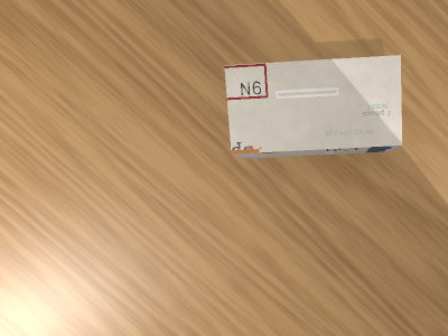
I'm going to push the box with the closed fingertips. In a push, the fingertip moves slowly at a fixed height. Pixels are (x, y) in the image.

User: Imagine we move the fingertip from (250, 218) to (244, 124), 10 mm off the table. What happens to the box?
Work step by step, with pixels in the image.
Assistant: In the image, it goes mostly up.
The center of mass is at (315, 111). Projected to the push's height, it's at (316, 115).
The push's line passes left of the center of mass.
Pushing up, left of the center of mass, turns it clockwise.
Answer: It slides, and turns clockwise by about 25° (seen from above).
